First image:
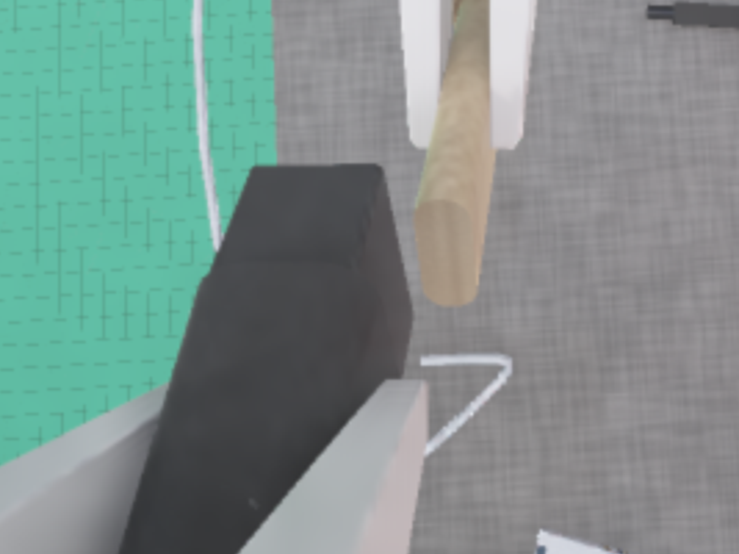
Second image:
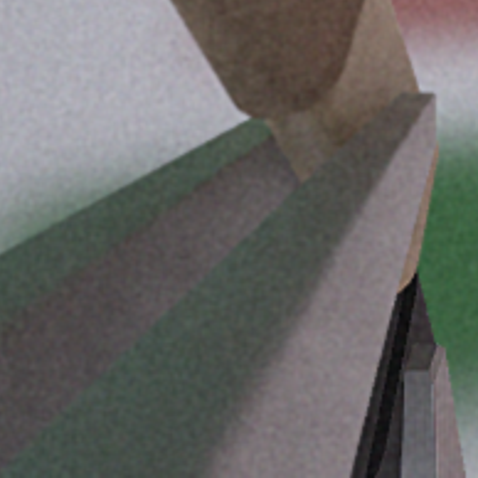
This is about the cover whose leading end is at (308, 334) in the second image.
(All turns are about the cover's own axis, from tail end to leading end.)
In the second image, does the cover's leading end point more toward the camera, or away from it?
toward

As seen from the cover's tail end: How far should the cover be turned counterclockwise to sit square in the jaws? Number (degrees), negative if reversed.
0
